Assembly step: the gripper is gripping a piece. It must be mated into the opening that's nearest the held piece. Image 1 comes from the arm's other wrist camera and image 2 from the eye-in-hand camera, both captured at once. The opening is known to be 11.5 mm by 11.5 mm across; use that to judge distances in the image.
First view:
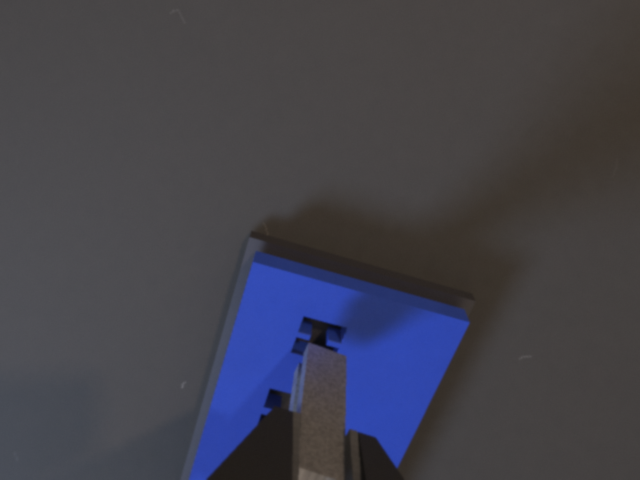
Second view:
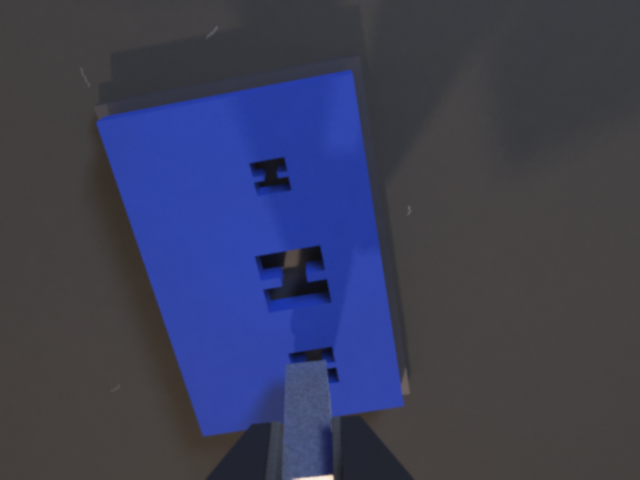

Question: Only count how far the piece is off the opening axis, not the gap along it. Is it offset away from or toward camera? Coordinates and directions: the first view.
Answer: Away

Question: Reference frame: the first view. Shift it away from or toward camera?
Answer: Toward

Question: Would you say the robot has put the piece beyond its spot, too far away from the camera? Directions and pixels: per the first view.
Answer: Yes

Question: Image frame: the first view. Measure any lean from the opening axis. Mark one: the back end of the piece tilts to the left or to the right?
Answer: left

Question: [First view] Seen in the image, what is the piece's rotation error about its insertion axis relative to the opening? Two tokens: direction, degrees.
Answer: clockwise 4

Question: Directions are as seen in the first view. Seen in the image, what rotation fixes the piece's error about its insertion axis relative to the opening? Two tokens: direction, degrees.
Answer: anticlockwise 4
